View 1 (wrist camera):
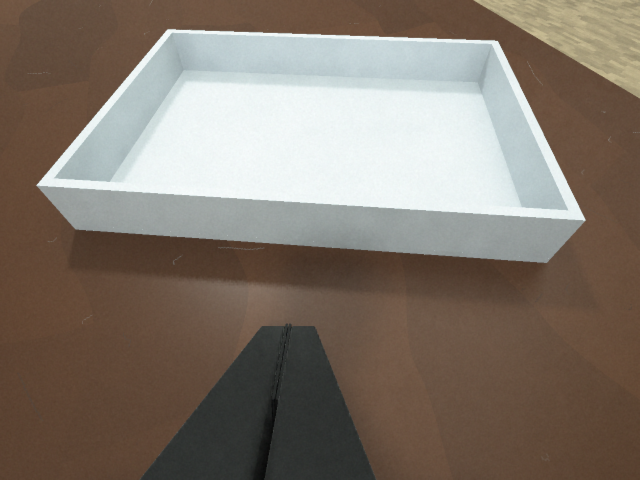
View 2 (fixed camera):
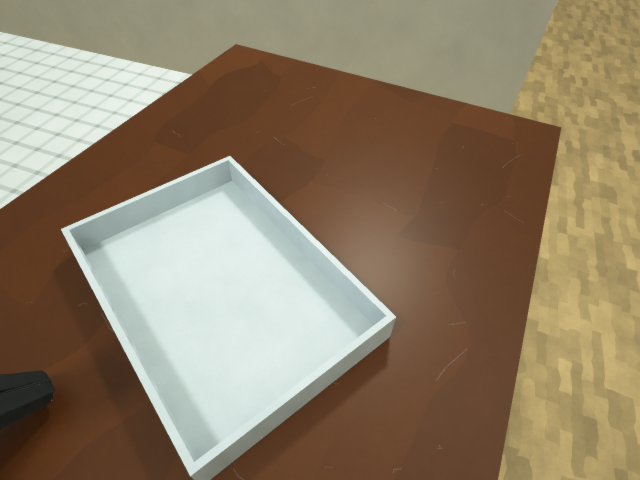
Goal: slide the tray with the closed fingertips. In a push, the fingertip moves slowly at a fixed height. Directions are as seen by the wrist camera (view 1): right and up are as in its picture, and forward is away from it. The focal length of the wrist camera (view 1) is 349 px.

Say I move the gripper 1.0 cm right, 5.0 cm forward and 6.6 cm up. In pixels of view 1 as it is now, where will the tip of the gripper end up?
(321, 158)

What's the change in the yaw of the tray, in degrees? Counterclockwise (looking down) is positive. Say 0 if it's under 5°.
0
